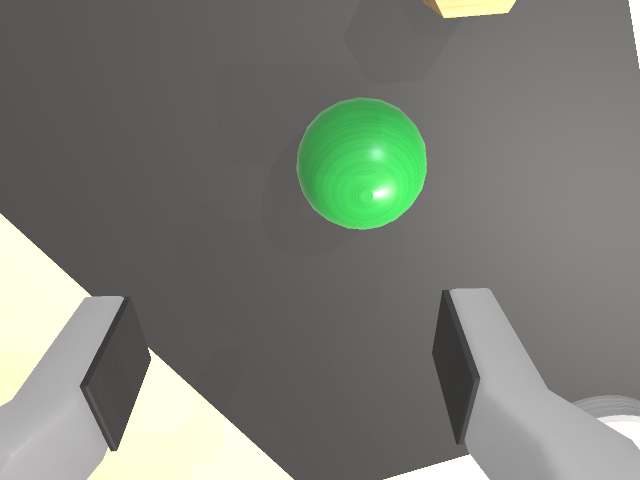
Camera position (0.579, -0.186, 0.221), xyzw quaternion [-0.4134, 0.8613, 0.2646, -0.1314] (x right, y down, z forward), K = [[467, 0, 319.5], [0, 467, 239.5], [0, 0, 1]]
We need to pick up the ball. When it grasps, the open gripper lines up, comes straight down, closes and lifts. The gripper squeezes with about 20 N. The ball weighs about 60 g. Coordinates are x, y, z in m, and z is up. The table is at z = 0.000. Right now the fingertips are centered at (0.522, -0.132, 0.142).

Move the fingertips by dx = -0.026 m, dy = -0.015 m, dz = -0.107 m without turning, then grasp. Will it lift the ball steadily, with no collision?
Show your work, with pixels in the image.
Open fingertips: (287, 169) and (444, 165)
Their height above the table: 0.034 m
Way in: clear.
The fingers overlap it by 0.023 m from their tips.
Width at the pads: 0.055 m
Once gripped, the pads press on it about 10° from head-on.
Weight: about 60 g
Center of mass: (361, 164), 0.002 m horizontally from the middle of where it's gripped
The pads can hold that.
Answer: Yes.
